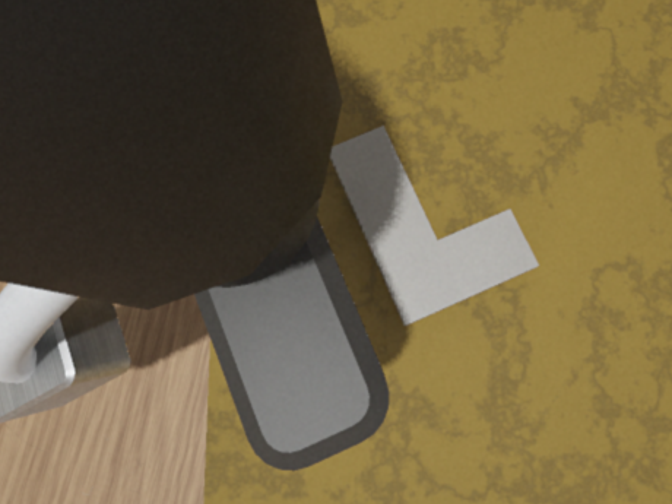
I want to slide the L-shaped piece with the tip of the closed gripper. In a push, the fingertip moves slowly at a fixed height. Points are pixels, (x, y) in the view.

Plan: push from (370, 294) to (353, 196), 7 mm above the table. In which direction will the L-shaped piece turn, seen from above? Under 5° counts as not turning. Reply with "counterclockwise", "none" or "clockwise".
clockwise
